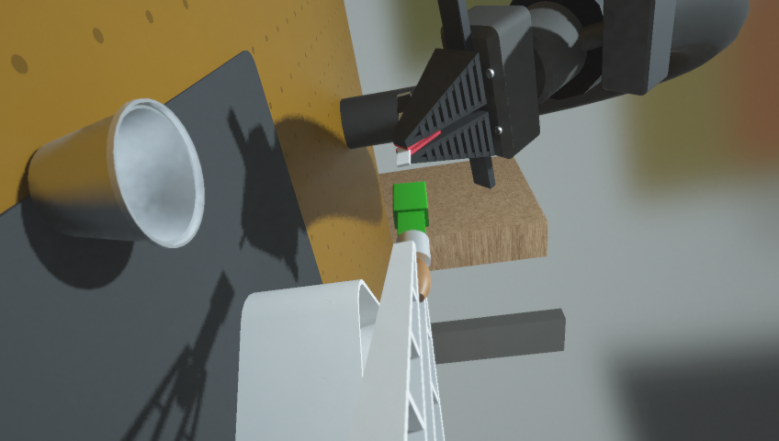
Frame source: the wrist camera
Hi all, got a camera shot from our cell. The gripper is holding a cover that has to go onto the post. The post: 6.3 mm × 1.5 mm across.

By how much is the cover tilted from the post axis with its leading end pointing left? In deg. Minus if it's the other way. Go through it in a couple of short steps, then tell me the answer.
Leading end at [409, 191]
30 mm back along its center line: [411, 232]
If it were straight, that would be at [410, 234]
The difference has a component of 1.8 px right
At about 2.49 px/mm, that's 1.8 / 2.49 = 0.7 mm
Its back end leans asin(0.7 / 30) = 1° that way, so its leading end points left
Answer: +1

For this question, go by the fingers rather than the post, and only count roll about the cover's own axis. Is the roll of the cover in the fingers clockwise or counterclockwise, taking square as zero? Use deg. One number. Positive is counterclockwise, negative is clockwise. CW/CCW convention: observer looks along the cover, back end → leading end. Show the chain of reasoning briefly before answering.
Across its leading end, its midline runs from [393, 192] to [425, 190]
Square in the fingers, that would run from [394, 194] to [425, 187]
So it's rolled about 10° clockwise
Answer: -10

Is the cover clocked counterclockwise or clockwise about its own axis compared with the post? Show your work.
Across its leading end, its midline runs from [393, 192] to [425, 190]
Matched to the post, that would run from [394, 194] to [425, 187]
So it's rolled about 10° clockwise
Answer: clockwise
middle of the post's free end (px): [403, 165]
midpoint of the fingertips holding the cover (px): [408, 258]
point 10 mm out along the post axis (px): [403, 176]
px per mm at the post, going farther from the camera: 1.7
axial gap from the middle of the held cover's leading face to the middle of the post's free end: 22.2 mm
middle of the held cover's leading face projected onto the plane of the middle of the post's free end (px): [409, 165]
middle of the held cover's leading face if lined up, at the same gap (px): [403, 191]
